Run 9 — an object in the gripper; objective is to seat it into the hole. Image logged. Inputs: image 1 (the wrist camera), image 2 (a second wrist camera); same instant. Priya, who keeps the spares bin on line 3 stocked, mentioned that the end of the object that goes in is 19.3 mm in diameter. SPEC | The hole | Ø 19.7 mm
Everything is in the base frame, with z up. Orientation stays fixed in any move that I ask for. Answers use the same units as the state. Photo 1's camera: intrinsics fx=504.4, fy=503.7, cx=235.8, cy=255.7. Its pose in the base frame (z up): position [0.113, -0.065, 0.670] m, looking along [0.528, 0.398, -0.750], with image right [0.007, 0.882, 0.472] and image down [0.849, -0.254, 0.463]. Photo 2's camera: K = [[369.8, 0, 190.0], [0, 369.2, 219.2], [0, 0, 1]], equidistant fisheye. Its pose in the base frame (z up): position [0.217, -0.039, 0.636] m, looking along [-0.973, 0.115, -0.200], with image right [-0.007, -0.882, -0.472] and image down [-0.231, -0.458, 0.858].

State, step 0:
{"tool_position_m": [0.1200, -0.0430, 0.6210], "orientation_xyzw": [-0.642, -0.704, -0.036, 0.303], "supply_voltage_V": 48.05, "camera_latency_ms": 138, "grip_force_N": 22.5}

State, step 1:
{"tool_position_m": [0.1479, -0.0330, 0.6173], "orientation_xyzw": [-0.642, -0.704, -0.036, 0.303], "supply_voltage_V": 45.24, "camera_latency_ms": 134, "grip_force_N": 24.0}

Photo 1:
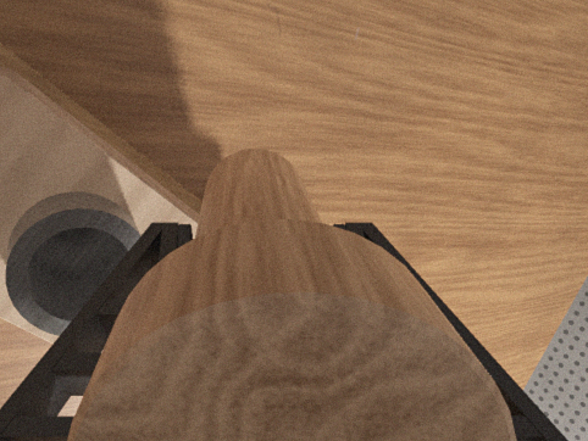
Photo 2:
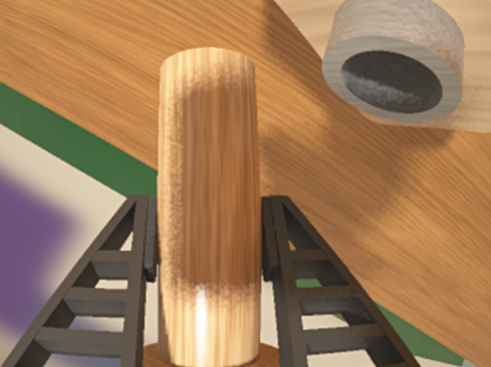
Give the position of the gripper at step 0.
[0.1200, -0.0430, 0.6210]
